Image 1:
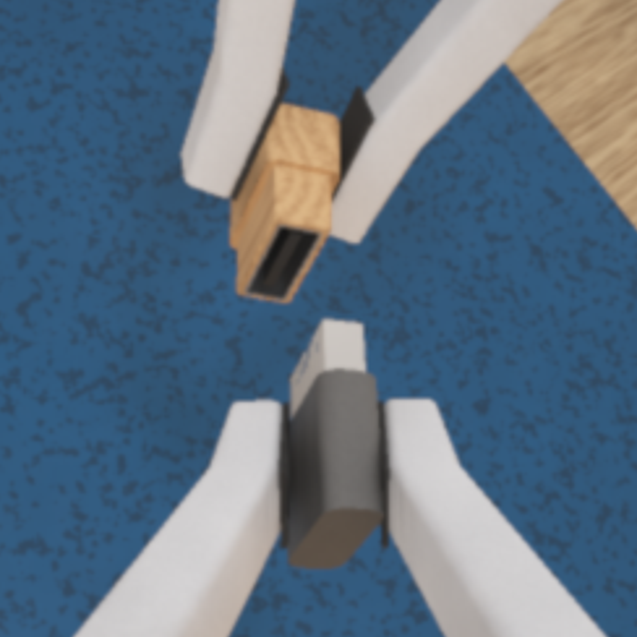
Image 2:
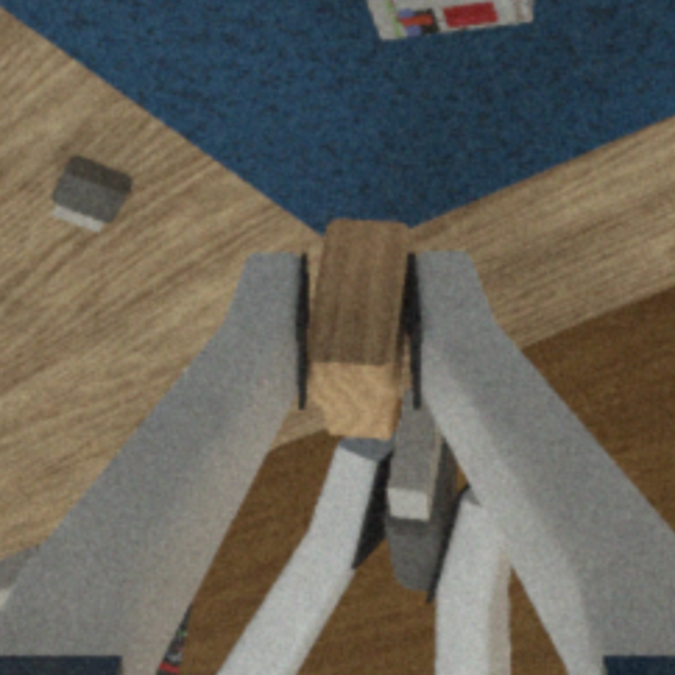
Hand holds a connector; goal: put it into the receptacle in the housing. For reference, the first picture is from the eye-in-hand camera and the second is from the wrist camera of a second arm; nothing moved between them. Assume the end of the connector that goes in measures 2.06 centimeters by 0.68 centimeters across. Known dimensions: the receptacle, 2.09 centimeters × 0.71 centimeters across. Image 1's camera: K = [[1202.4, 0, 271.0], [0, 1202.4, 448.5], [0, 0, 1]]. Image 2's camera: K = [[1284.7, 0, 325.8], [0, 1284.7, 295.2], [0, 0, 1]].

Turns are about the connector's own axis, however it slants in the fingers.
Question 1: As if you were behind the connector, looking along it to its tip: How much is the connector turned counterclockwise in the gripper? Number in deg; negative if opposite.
-17
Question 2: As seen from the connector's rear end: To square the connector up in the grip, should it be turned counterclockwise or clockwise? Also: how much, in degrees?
Counterclockwise, 17°
